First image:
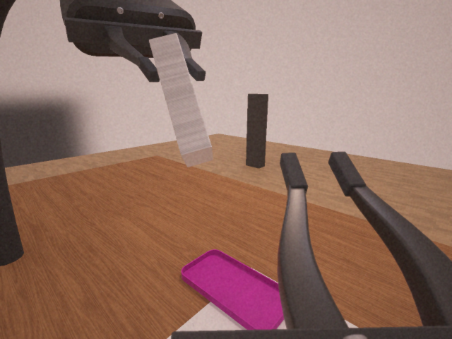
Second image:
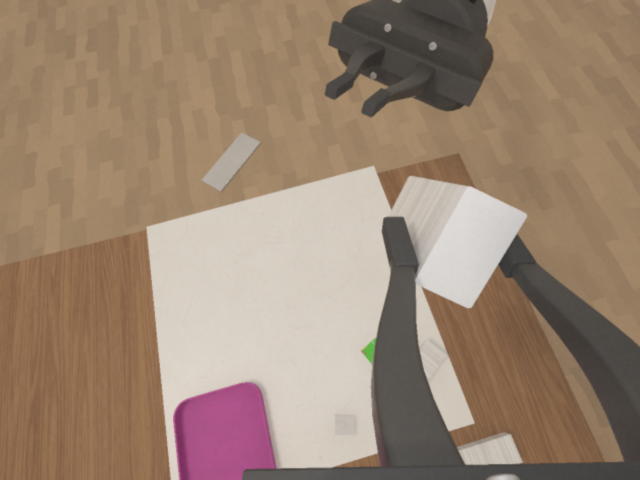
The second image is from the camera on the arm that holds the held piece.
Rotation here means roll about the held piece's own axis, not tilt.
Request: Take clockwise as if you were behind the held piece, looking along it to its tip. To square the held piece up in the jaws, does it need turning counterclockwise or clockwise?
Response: counterclockwise

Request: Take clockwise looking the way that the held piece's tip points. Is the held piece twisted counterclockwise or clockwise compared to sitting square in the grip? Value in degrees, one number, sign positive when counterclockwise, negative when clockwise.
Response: -26
